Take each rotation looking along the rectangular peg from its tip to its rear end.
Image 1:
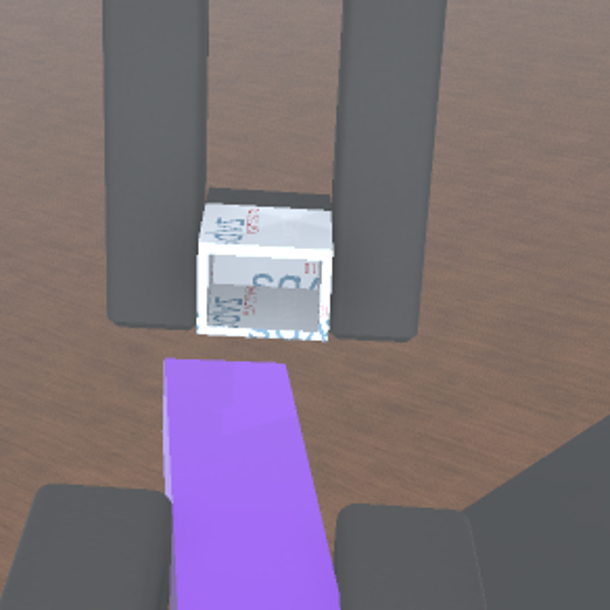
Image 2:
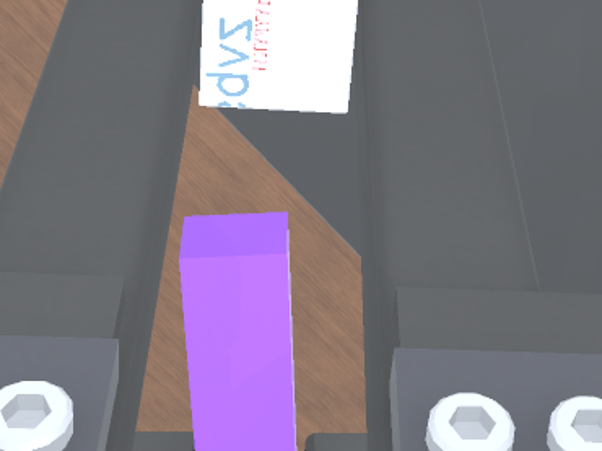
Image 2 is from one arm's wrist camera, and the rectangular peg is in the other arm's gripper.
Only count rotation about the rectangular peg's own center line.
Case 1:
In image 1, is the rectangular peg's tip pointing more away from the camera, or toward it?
away
